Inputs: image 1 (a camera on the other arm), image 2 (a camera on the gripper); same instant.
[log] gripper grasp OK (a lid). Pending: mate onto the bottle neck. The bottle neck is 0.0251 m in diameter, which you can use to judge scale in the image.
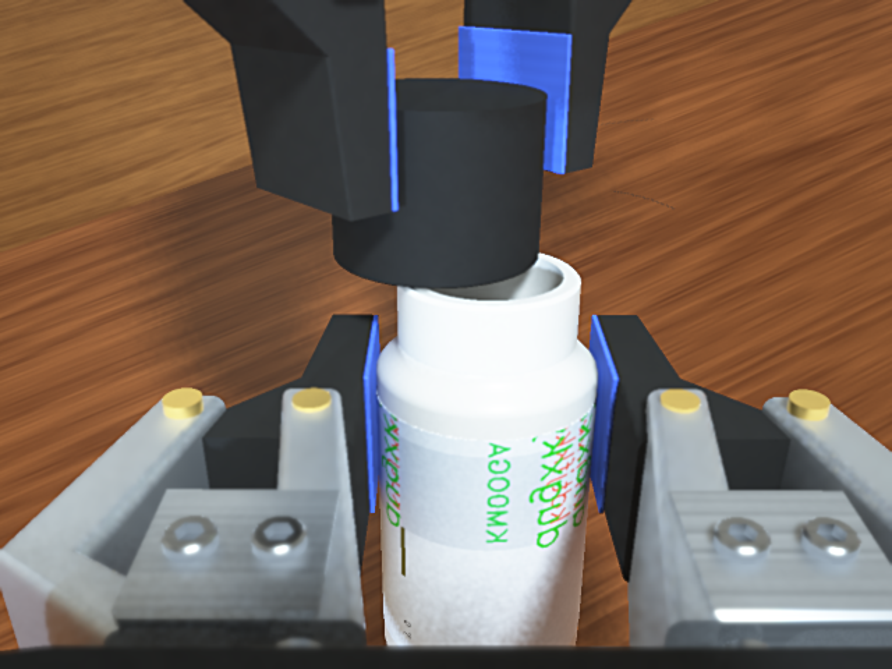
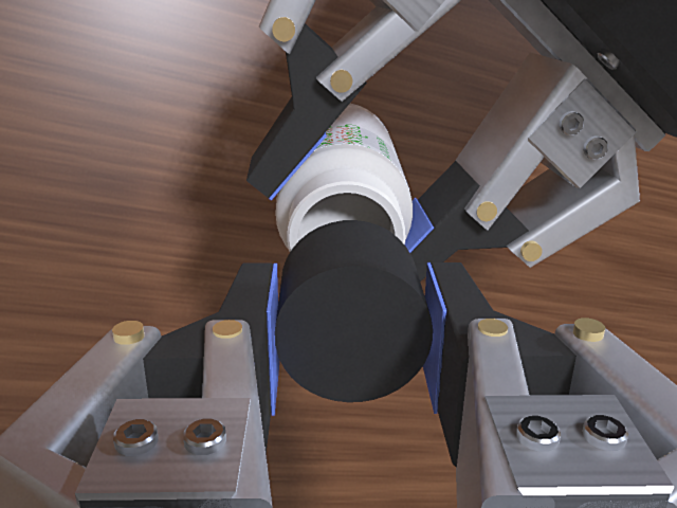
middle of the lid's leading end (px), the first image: (436, 253)
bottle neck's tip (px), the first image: (488, 273)
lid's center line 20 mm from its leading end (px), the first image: (437, 112)
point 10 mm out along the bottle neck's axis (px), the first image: (490, 202)
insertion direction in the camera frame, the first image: [0.00, 0.92, 0.40]
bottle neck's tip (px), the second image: (346, 238)
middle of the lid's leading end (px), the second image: (349, 282)
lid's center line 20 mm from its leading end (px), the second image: (353, 330)
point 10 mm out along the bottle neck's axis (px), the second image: (348, 259)
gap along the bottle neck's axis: 1 mm
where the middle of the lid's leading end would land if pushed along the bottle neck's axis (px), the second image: (349, 281)
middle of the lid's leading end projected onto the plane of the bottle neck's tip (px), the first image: (436, 257)
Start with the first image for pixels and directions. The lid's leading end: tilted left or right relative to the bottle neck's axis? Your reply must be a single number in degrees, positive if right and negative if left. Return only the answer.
-0.3
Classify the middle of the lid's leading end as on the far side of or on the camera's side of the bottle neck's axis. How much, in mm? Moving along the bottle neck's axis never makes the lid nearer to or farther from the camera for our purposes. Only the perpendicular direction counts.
far side, 7 mm
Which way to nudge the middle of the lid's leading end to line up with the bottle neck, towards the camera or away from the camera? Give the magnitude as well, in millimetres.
towards, 7 mm
